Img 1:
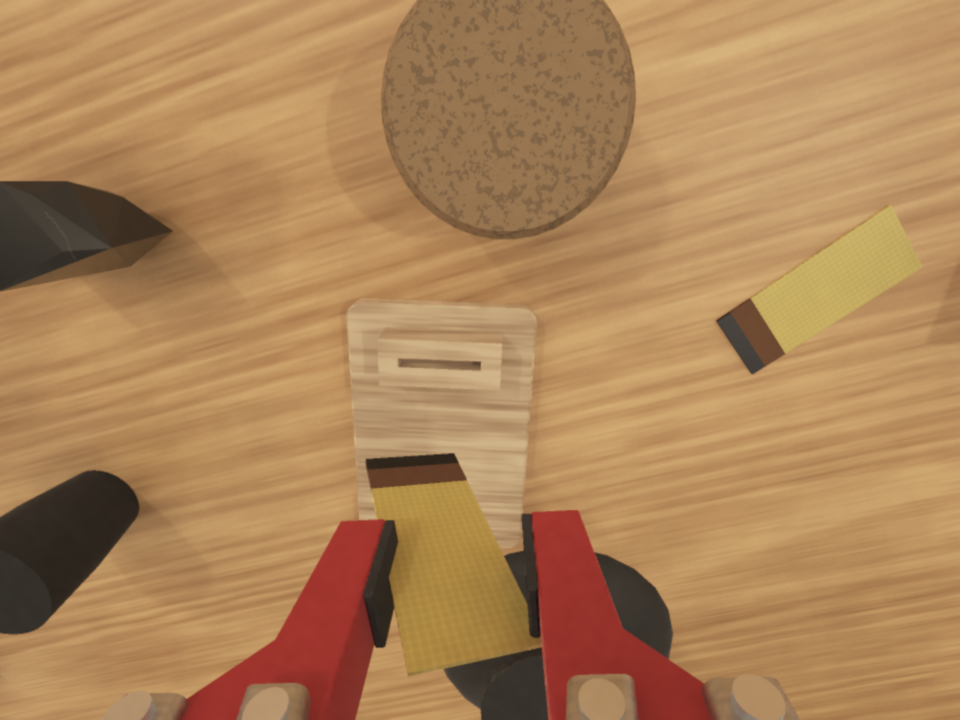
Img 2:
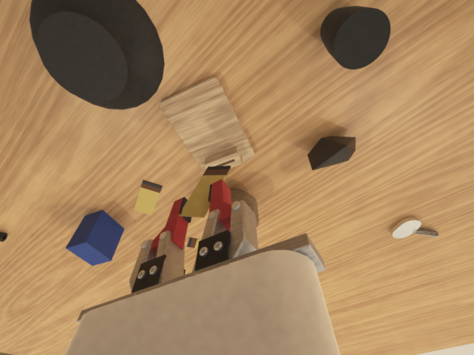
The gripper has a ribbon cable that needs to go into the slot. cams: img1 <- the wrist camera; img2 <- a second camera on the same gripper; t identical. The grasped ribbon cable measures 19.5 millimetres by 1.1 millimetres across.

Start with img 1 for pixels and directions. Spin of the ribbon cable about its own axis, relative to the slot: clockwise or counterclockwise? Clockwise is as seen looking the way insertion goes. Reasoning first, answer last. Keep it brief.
Across its tip, its midline runs from (365, 461) to (453, 455)
Matched to the slot, that would run from (365, 464) to (454, 451)
So it's rolled about 6° clockwise
So: clockwise
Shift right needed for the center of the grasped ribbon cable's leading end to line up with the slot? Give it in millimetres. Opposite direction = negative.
0.0
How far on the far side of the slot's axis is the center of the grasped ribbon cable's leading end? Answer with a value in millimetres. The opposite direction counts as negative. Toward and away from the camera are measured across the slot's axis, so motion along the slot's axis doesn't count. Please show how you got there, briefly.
Img 1: tip at (411, 457), slot at (439, 365)
Img 2: tip at (219, 166), slot at (223, 164)
Let g be the gap along the axis, d the offset away from img 1's camera, and s the offset to the right in img 1
s ≈ 0.0 mm
In img 1 it looks 21.2 mm out along the axis: 0.37 g + 0.93 d = 21.2
In img 2 it looks 1.9 mm out along the axis: 0.6 g - 0.78 d + 0.17 s = 1.9
Solving: g = 21.6 mm, d = 14.2 mm
So: 14.2
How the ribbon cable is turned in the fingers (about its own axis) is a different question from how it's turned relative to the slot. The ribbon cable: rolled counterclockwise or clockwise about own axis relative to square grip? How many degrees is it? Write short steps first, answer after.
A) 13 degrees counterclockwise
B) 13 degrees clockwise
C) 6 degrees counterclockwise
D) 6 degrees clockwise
Across its tip, its midline runs from (365, 461) to (453, 455)
Square in the fingers, that would run from (366, 469) to (453, 446)
So it's rolled about 13° clockwise
So: B
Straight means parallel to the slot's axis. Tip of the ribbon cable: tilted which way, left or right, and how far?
20° to the left
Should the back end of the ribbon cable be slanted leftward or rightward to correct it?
It should be slanted leftward.
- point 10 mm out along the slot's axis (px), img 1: (434, 380)
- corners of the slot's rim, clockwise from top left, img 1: (397, 358), (481, 362), (480, 371), (398, 367)
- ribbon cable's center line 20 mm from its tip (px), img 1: (432, 519)
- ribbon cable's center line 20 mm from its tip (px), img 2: (208, 185)
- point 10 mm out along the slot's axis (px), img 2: (223, 171)
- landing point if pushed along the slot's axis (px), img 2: (220, 150)
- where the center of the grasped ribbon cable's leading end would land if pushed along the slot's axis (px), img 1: (424, 413)
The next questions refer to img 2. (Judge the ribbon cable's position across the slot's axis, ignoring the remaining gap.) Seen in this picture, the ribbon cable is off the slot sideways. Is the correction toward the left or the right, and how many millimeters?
Toward the right, 3.2 mm
